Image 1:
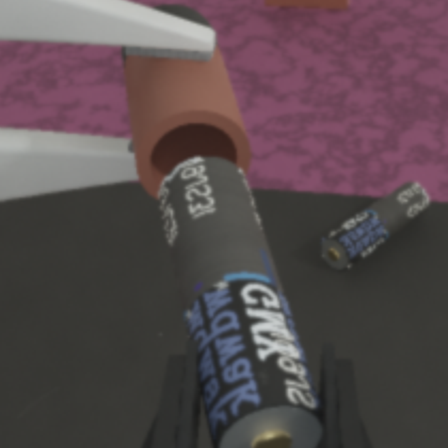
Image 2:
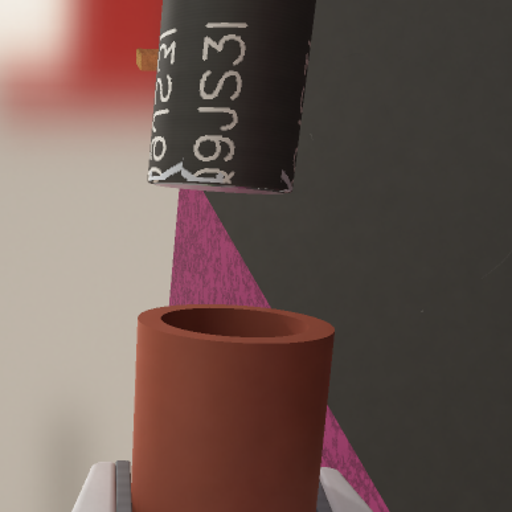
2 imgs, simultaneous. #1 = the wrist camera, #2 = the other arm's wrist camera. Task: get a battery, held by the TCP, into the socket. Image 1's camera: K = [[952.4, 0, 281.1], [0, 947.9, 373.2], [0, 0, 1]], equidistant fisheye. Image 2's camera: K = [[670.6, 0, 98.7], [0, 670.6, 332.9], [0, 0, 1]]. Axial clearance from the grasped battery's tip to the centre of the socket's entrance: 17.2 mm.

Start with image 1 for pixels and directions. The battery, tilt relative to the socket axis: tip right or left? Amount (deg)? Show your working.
Tip at (203, 192)
50 mm back along its center line: (251, 371)
If it were straight, that would be at (242, 362)
The difference has a component of 7.2 px right
At about 6.02 px/mm, that's 7.2 / 6.02 = 1.2 mm
Its tail end leans asin(1.2 / 50) = 1° that way, so its tip points left
=> 1 degree left

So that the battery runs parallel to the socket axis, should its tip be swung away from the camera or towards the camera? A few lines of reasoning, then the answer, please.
If it were straight, the battery would be seen about 35° from end-on
It's seen about 38° from end-on
Its tail end leans 38 - 35 = 3° away from the camera, so its tip points towards the camera
=> Away

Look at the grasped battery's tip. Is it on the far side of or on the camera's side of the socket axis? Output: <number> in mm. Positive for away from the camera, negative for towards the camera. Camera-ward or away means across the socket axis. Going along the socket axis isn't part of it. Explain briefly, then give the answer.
Image 1: tip at (203, 192), socket at (193, 160)
Image 2: tip at (218, 189), socket at (233, 321)
Let g be the gap along the axis, d the offset away from image 1's camera, and s the offset to the right in image 1
s ≈ 0.4 mm
In image 1 it looks 6.8 mm out along the axis: 0.55 g + 0.84 d = 6.8
In image 2 it looks 16.7 mm out along the axis: 0.98 g + 0.07 d + 0.18 s = 16.7
Solving: g = 17.2 mm, d = -3.2 mm
=> -3.2
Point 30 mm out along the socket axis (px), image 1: (212, 241)
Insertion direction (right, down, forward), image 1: [-0.19, -0.71, 0.68]
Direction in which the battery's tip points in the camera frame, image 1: [-0.22, -0.74, 0.64]
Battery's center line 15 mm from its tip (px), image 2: (231, 65)
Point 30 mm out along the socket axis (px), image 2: (250, 84)
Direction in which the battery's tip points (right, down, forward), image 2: [-0.07, 0.98, 0.18]
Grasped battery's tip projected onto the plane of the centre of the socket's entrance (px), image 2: (210, 320)
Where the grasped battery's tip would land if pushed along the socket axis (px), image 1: (193, 148)

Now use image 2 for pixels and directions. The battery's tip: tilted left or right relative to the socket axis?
Left

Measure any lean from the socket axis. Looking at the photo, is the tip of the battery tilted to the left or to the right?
To the left.
